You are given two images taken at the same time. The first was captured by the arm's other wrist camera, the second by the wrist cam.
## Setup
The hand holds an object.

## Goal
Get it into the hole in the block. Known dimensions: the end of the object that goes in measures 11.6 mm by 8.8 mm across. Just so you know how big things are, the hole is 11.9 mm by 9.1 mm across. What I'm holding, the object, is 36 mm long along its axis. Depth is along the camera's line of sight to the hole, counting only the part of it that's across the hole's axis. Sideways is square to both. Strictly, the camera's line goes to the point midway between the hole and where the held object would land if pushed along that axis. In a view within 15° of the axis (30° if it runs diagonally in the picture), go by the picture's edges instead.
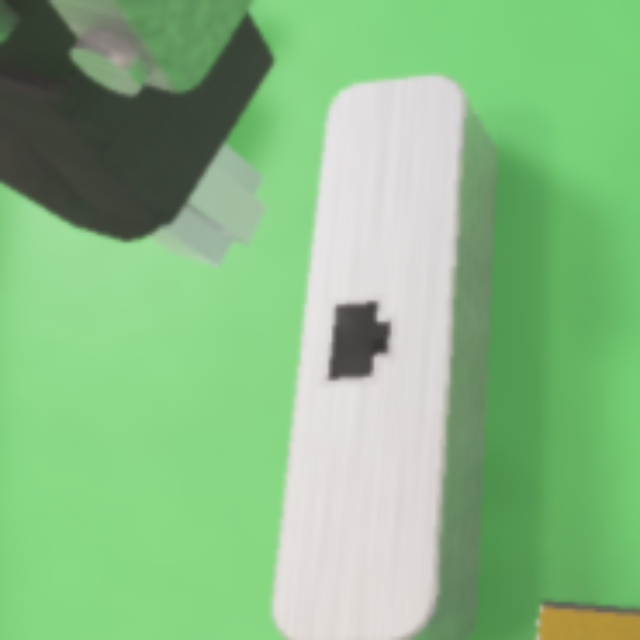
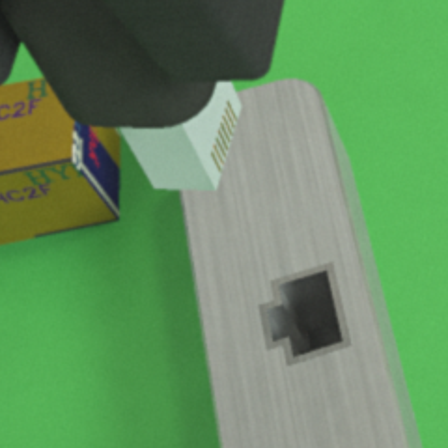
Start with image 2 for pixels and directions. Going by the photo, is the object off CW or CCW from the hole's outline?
It's off 21° CW.
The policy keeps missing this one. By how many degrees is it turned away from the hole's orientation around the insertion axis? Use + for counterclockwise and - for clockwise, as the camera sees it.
-21°
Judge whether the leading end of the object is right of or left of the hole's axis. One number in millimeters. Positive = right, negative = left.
-1
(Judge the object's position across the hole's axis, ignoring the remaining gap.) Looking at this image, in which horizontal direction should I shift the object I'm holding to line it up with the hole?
To the right.
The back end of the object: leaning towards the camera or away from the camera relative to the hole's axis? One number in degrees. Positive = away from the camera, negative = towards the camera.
1
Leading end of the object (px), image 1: [219, 215]
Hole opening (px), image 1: [353, 340]
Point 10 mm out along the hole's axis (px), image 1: [325, 315]
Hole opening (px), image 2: [310, 312]
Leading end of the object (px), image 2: [199, 147]
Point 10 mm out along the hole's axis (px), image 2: [290, 279]
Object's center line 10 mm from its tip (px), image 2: [170, 90]
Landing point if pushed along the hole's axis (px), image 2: [301, 315]
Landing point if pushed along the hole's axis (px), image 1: [361, 339]
